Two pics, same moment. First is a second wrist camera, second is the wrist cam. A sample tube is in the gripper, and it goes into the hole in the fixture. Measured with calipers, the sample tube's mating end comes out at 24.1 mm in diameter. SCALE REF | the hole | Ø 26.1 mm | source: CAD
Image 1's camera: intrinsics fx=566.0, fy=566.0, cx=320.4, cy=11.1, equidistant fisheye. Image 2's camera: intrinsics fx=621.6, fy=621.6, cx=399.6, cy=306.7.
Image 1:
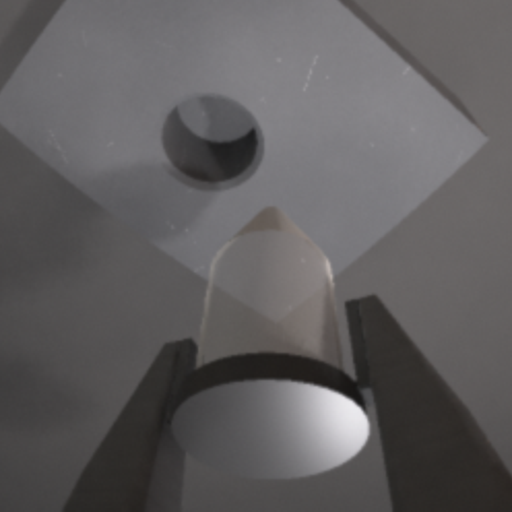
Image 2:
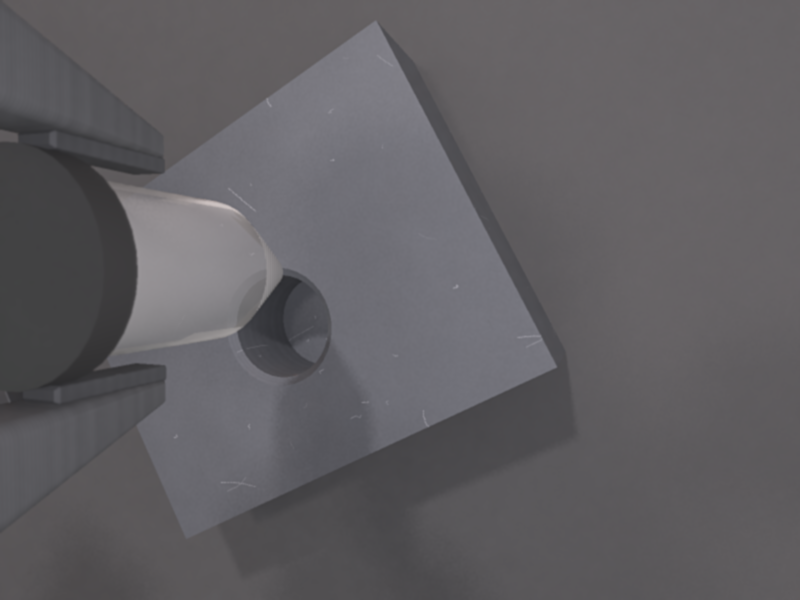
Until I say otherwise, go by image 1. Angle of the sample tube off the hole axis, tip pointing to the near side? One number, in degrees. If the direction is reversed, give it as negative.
0
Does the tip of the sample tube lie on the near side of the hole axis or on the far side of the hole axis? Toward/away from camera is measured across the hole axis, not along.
Far side
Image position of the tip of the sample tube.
x=271, y=217
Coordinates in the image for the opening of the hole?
x=208, y=144
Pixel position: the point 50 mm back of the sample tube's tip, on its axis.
x=270, y=387
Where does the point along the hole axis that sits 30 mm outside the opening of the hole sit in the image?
x=193, y=207
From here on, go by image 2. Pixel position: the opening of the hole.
x=277, y=326
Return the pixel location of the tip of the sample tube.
x=270, y=271
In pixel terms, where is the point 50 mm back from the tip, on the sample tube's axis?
x=73, y=268
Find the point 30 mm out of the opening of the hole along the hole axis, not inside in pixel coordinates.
x=204, y=338
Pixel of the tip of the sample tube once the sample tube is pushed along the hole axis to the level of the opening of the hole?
x=320, y=272
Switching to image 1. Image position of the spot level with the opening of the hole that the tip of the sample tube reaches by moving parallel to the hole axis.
x=272, y=166
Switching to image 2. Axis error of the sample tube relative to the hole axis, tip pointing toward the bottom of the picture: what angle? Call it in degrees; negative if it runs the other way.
0
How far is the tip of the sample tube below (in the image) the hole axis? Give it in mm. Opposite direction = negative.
-12.6
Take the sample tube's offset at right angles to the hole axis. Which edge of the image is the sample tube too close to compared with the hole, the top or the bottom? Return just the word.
top
